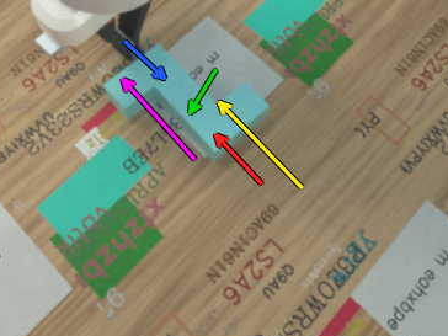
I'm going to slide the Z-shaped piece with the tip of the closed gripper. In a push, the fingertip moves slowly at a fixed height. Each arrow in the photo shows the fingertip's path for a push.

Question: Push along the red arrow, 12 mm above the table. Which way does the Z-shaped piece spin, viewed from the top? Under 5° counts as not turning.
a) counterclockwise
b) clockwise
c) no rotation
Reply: c
